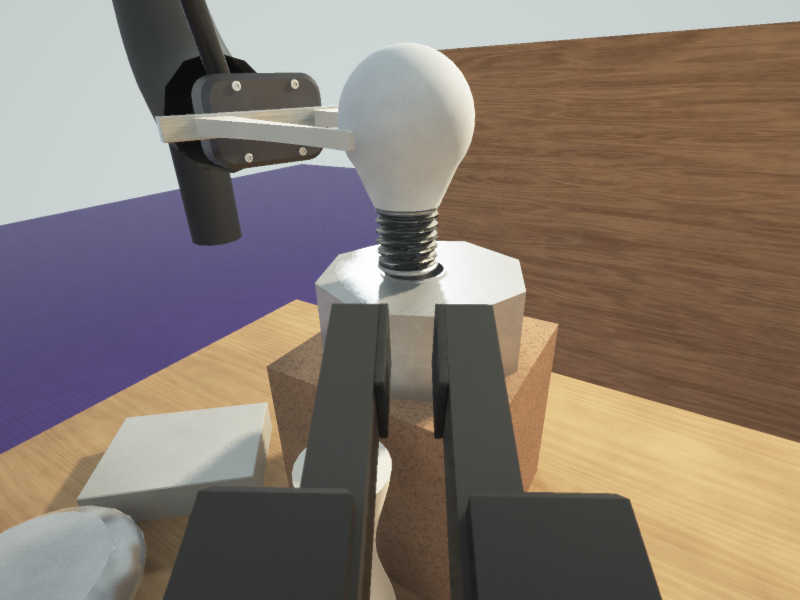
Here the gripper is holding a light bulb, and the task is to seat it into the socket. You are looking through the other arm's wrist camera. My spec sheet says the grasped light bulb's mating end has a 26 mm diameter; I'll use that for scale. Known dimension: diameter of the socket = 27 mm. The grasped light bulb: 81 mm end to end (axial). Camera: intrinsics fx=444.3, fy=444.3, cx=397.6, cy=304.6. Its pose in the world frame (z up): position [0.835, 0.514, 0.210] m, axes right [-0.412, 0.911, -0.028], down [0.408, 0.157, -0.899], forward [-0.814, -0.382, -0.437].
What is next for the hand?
Swing the light bulb's top 2° toward the camera, pivoting on its leading end. Move the light bulb 2 mm right and 7 mm away from the camera. Then guide it straight in.
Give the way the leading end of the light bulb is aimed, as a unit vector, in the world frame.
[0.04, 0.00, -1.00]
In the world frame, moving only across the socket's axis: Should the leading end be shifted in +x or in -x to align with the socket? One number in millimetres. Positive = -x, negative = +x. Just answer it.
7
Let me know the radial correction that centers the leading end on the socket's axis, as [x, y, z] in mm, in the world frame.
[-7.2, -0.4, 0.0]
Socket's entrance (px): (413, 268)
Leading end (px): (407, 266)
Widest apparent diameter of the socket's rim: 61 px
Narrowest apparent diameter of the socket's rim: 22 px
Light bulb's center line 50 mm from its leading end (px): (406, 140)
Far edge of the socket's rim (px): (412, 257)
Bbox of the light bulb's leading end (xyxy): [379, 258, 435, 276]
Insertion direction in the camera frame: [0.03, 0.90, 0.44]
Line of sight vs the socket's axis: 69°
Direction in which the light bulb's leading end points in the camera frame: [0.02, 0.91, 0.40]
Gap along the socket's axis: 3 mm
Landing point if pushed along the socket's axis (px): (407, 274)
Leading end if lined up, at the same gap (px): (412, 261)
